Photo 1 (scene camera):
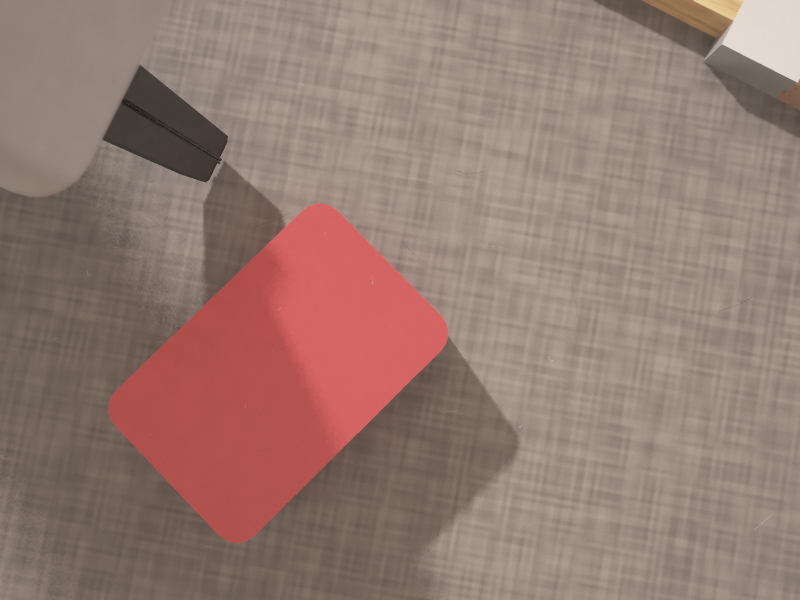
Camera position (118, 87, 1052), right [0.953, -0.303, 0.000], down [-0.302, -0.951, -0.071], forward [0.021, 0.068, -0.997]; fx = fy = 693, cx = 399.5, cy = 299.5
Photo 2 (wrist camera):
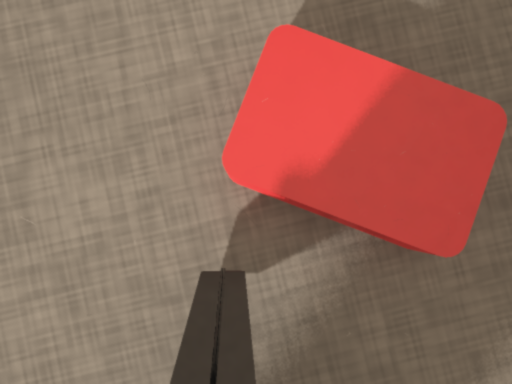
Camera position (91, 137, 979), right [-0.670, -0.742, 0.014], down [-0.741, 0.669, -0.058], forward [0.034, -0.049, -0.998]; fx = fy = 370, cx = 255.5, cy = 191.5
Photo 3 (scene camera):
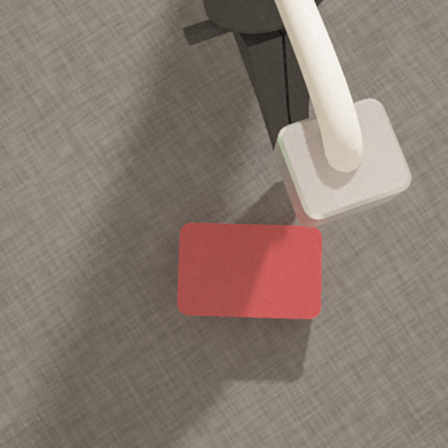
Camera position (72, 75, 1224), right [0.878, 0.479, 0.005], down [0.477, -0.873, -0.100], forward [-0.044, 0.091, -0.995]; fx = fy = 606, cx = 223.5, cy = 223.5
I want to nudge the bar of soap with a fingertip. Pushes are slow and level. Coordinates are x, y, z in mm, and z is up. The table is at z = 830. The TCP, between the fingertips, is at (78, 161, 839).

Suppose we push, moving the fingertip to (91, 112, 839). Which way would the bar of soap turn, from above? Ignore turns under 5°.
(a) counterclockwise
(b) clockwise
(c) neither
b

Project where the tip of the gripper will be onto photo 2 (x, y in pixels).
(297, 168)

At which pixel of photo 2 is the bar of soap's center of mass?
(355, 146)

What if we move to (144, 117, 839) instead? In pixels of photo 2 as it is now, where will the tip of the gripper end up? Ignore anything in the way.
(196, 74)

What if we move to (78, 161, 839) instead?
(224, 281)
